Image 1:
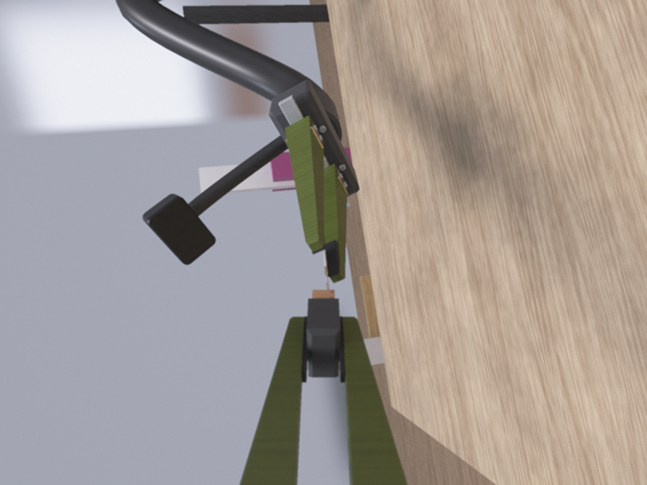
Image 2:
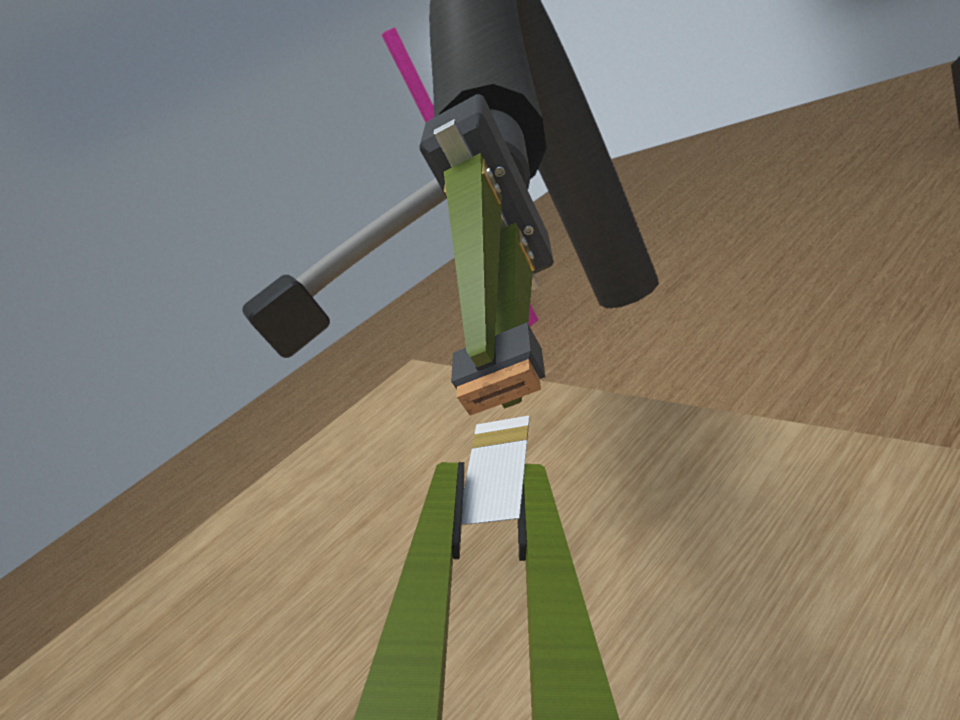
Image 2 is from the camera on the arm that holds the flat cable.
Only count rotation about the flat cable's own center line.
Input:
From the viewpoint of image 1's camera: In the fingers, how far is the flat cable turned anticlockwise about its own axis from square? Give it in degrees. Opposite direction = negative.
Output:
-20
